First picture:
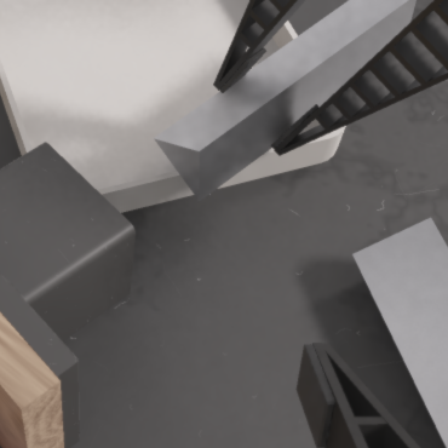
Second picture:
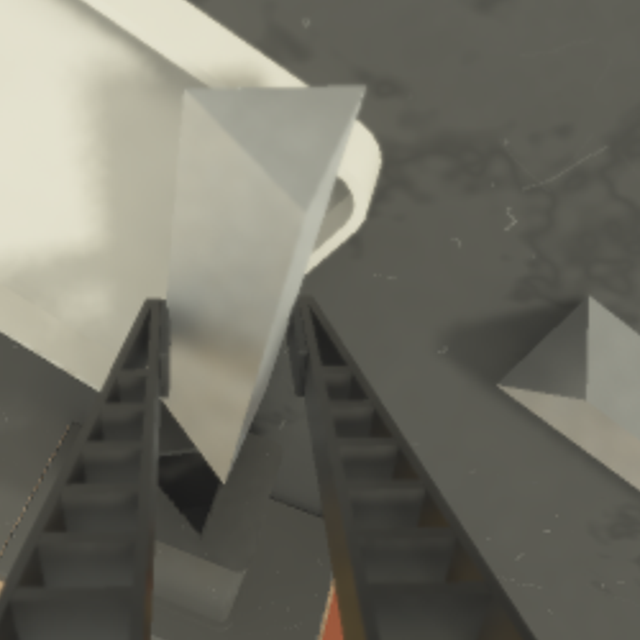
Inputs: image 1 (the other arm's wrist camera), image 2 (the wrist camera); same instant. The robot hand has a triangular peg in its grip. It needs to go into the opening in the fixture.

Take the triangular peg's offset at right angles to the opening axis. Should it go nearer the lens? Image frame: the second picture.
No
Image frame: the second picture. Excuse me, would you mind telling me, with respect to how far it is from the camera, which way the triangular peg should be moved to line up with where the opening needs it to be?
Farther from the camera
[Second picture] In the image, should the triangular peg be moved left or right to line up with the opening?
Left
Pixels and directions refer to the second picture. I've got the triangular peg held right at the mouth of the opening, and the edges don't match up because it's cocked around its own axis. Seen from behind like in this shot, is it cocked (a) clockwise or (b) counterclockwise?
a
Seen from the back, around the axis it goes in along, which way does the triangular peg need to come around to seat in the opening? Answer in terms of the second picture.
Counterclockwise
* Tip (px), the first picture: (183, 164)
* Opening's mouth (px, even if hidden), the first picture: (87, 220)
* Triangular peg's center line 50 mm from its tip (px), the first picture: (286, 89)
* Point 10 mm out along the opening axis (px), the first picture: (110, 205)
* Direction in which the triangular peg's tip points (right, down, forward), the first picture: [-0.78, 0.58, -0.22]
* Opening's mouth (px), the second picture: (190, 477)
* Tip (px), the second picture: (216, 421)
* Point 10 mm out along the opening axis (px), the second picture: (193, 462)
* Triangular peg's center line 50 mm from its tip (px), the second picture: (240, 320)
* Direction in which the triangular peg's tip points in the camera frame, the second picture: [-0.08, 0.59, 0.81]
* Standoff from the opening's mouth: 40.5 mm
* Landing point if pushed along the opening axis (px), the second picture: (200, 490)
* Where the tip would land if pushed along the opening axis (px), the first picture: (95, 223)
